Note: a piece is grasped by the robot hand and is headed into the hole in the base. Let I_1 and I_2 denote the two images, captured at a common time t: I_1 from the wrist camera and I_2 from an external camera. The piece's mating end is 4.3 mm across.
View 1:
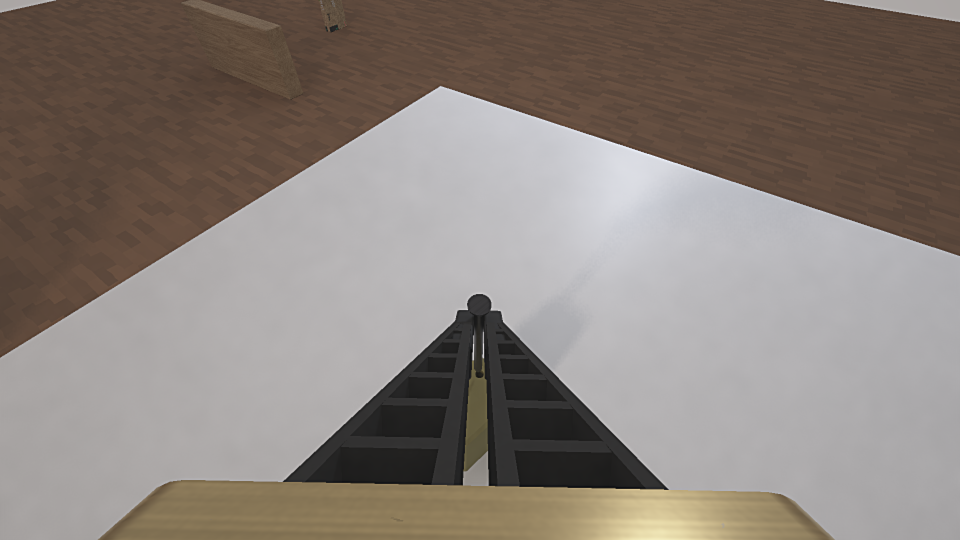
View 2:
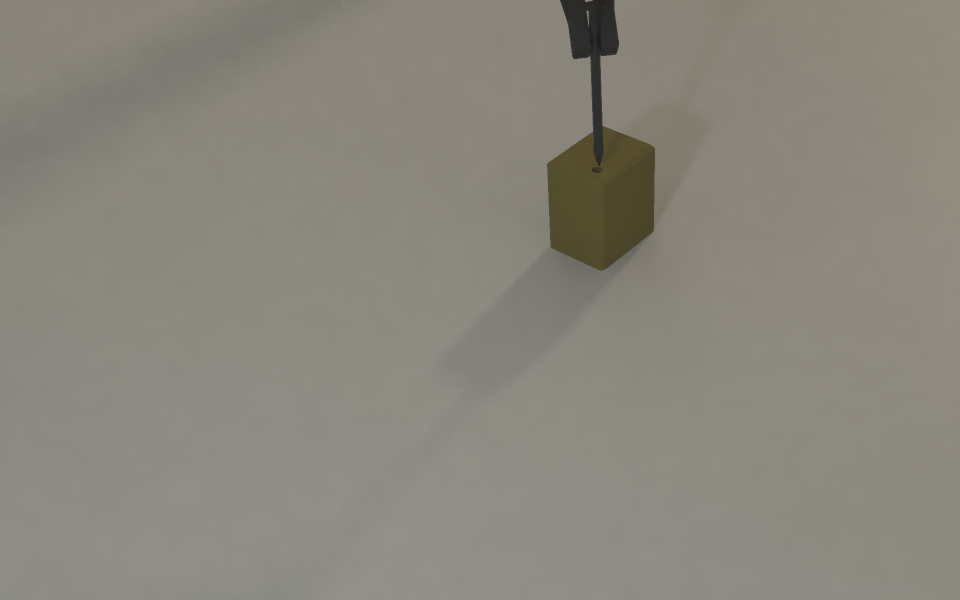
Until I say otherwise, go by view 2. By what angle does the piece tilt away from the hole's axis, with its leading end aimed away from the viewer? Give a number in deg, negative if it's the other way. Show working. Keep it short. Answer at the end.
Leading end at (599, 165)
50 mm back along its center line: (595, 60)
If it were straight, that would be at (597, 65)
The difference has a component of 5.9 px away from the viewer
At about 1.17 px/mm, that's 5.9 / 1.17 = 5.0 mm
Its top leans asin(5.0 / 50) = 6° that way, so its leading end points toward the viewer
=> -6
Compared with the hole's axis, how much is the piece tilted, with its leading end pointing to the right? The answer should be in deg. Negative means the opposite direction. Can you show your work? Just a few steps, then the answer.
Leading end at (599, 165)
50 mm back along its center line: (595, 60)
If it were straight, that would be at (597, 65)
The difference has a component of 2.1 px to the left
At about 2.38 px/mm, that's 2.1 / 2.38 = 0.9 mm
Its top leans asin(0.9 / 50) = 1° that way, so its leading end points to the right
=> 1
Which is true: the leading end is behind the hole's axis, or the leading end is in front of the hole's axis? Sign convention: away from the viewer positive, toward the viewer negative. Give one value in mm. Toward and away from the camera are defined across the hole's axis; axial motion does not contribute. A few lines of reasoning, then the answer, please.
View 2: leading end at (599, 165), hole at (597, 169)
View 1: leading end at (478, 372), hole at (479, 374)
Let g be the gap along the axis, d the offset away from view 2's camera, and s the offset to the right in view 2
s ≈ 0.9 mm
In view 2 it looks 1.8 mm out along the axis: 0.83 g + 0.55 d = 1.8
In view 1 it looks 1.1 mm out along the axis: 0.43 g - 0.89 d + 0.13 s = 1.1
Solving: g = 2.2 mm, d = 0.0 mm
=> 0.0
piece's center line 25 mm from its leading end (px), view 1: (478, 354)
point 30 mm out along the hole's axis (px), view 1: (480, 346)
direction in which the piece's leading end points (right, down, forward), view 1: [-0.01, 0.57, 0.82]
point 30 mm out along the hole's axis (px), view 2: (596, 111)
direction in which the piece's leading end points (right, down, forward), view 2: [0.08, 0.84, 0.54]
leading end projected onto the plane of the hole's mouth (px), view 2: (599, 169)
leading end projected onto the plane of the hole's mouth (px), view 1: (477, 373)
